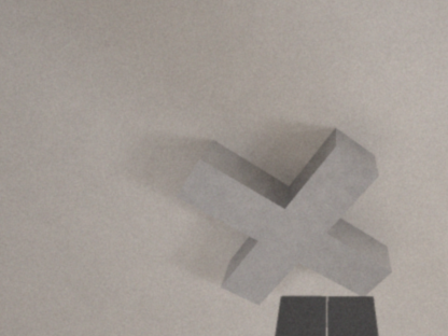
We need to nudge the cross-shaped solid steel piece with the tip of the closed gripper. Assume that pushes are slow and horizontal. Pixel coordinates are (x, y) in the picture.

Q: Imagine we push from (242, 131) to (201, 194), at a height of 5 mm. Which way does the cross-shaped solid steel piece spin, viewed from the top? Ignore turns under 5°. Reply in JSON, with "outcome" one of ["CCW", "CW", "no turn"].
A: {"outcome": "CCW"}
